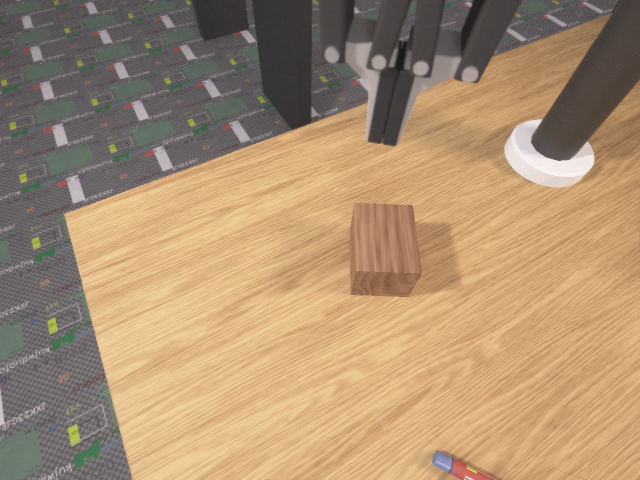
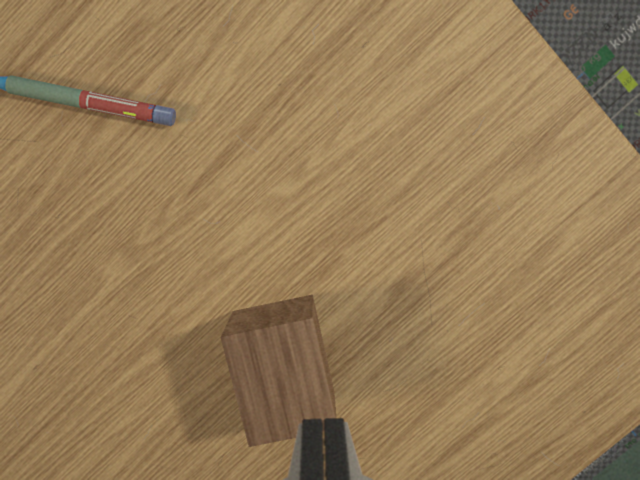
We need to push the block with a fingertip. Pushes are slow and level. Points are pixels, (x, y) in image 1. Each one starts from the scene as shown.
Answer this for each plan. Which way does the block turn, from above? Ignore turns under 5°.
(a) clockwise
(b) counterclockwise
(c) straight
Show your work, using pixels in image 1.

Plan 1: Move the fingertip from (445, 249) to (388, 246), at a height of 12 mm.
Center of mass: (381, 250)
Looking along the push, its line passes 11 mm right of the center of mass.
Pushing on the right turns it counterclockwise.
Answer: b

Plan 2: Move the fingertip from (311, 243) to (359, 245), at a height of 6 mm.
Center of mass: (381, 250)
Looking along the push, its line passes 15 mm left of the center of mass.
Pushing on the left turns it clockwise.
Answer: a
